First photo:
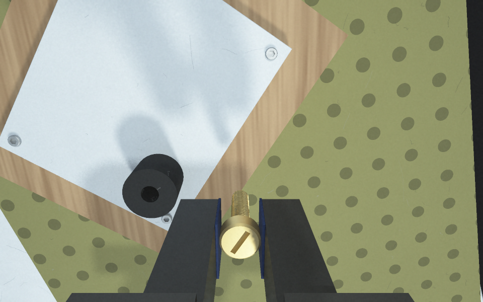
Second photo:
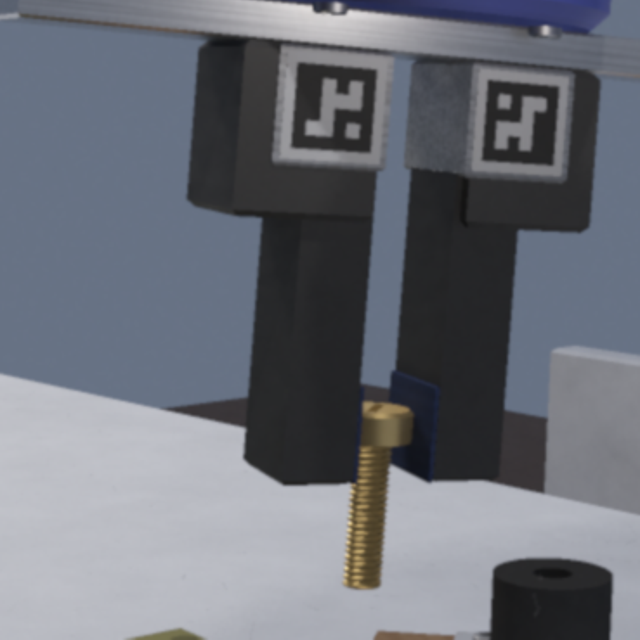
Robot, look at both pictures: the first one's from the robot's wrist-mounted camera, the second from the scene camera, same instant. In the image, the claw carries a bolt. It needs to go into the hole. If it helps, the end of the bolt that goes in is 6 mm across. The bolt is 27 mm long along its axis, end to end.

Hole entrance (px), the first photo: [149, 194]
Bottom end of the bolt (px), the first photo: [240, 197]
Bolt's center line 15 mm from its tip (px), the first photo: [240, 219]
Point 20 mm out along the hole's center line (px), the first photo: [132, 225]
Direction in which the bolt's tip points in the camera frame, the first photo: [0.00, -0.31, 0.95]
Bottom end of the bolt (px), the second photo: [361, 585]
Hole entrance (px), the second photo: [552, 573]
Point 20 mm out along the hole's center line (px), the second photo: [558, 446]
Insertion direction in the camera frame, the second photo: [-0.04, 1.00, 0.02]
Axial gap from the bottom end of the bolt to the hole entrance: 1 mm
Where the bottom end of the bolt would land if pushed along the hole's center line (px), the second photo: [361, 589]
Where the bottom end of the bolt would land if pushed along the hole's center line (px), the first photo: [240, 196]
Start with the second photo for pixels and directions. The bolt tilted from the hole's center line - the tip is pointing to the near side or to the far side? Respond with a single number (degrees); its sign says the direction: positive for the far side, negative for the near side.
-1.1
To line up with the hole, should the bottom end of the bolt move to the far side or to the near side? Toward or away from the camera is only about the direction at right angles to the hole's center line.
Far side
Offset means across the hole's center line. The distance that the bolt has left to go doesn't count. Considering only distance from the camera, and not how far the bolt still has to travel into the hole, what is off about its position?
It is too close to the camera
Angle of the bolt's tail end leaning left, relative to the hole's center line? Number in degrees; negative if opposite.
-2.0
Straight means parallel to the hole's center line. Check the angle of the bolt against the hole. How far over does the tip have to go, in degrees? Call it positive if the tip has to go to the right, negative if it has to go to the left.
+2.0°
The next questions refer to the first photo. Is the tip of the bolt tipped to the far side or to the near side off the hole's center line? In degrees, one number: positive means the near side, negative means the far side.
0.7
